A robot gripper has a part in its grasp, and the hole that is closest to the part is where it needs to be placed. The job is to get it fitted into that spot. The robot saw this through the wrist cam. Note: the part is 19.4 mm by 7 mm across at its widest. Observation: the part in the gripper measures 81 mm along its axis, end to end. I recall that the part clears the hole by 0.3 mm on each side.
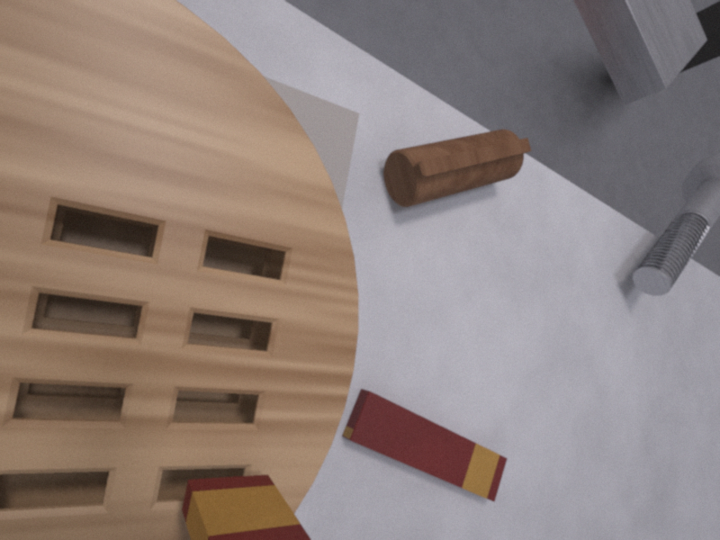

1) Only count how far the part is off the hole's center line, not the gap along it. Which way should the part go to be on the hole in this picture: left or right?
left

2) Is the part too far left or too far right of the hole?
right

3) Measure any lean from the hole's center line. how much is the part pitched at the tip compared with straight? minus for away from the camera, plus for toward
+5.3°
